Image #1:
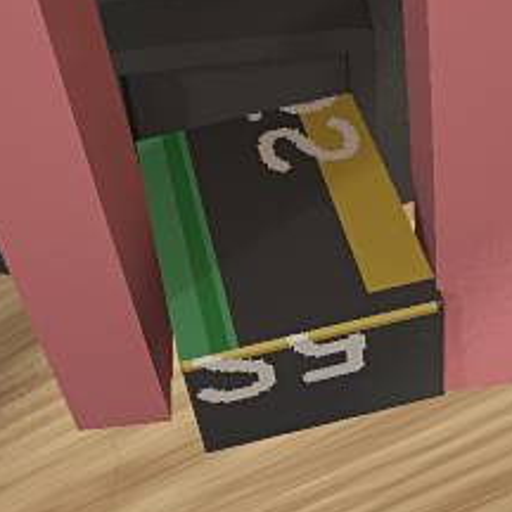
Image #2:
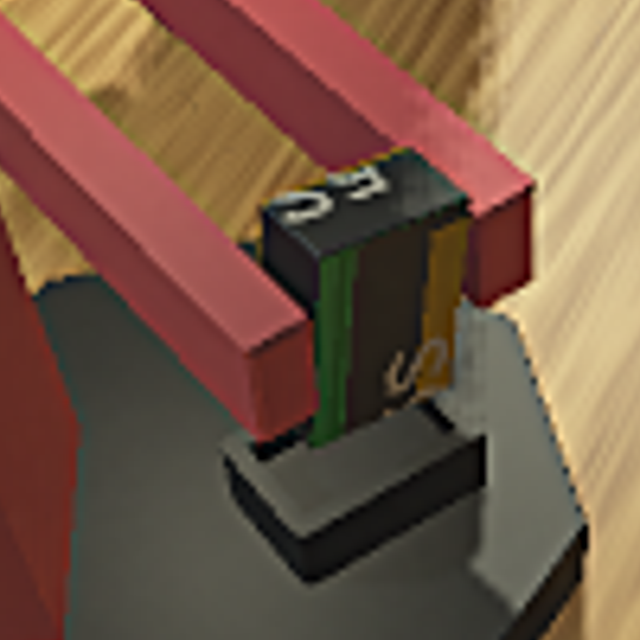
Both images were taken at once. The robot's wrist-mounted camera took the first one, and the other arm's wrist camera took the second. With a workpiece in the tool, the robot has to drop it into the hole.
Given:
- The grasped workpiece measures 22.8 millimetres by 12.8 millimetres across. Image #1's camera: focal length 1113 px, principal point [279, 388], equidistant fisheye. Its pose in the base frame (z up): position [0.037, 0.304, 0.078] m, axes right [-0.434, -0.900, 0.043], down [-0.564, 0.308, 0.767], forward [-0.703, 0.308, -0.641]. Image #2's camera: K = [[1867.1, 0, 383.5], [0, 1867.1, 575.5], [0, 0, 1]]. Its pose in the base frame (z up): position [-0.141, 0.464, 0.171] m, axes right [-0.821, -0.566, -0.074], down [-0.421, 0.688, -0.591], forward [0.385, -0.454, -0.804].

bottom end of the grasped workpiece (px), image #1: [251, 161]
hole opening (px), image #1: [239, 118]
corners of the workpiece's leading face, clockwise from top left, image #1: [135, 139], [349, 91], [358, 183], [159, 229]
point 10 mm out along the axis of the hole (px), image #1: [241, 173]
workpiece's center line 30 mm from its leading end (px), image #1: [315, 365]
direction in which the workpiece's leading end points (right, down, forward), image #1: [-0.21, -0.74, 0.64]
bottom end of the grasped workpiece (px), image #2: [353, 392]
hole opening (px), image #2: [352, 436]
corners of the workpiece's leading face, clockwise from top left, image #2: [256, 396], [392, 335], [449, 388], [311, 453]
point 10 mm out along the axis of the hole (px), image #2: [345, 387]
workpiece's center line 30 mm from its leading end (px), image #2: [365, 212]
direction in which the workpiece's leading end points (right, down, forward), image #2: [-0.06, 0.66, 0.74]
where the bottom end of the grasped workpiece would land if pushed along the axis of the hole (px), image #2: [358, 432]
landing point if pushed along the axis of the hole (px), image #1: [249, 116]
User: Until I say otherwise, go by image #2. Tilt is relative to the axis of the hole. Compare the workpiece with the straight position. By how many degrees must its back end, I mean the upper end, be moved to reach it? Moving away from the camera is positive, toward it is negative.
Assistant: -4.6°
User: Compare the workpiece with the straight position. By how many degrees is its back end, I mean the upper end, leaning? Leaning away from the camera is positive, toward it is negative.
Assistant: +4.6°
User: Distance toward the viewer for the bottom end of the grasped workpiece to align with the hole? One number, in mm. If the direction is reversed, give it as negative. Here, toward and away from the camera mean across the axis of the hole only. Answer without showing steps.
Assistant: 1
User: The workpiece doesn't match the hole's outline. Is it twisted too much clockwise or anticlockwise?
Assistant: anticlockwise
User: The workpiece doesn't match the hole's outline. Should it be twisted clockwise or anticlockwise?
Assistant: clockwise
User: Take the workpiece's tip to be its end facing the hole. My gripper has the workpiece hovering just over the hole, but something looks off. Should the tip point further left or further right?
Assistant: Further right.
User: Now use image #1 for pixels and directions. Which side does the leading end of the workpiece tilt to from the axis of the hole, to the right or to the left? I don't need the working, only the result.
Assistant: left
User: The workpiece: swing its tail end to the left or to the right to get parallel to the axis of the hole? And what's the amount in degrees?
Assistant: left, 9.5 degrees
